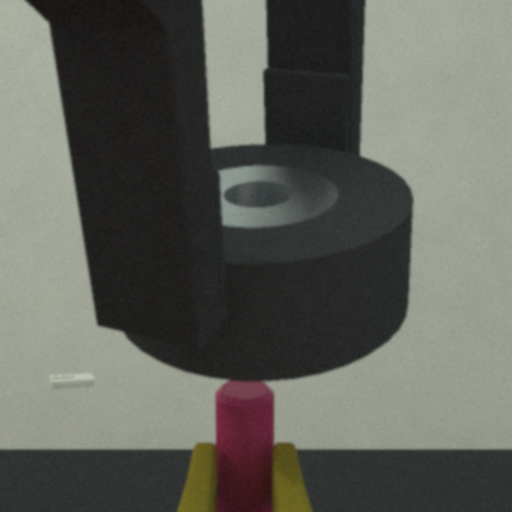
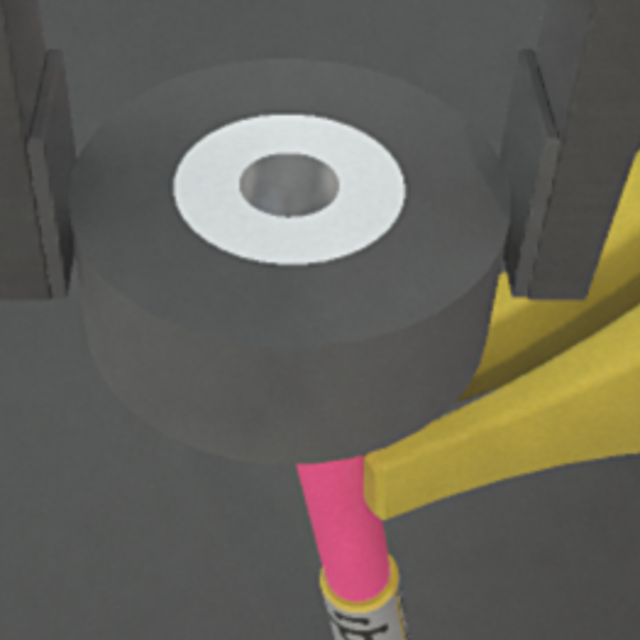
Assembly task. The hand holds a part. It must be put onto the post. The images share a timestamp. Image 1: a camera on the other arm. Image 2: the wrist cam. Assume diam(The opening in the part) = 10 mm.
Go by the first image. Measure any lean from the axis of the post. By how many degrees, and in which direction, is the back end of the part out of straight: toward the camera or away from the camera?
10°, toward the camera
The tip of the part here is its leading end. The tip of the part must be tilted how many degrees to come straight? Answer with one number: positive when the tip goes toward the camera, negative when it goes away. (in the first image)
+10°
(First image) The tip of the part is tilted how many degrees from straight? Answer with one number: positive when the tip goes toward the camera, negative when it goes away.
-10°
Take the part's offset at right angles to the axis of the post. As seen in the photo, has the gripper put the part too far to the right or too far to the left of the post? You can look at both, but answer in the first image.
It has put it too far to the right.
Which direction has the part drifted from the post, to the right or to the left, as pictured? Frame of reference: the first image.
It has drifted to the right.
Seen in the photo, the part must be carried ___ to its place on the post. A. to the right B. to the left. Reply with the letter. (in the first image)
B
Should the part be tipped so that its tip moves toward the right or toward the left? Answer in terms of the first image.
Its tip should move toward the left.
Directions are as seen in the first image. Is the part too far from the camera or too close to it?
Too far from the camera, by 0.8 mm.
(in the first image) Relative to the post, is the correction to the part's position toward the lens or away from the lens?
Toward the lens
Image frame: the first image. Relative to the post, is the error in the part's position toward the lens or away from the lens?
Away from the lens
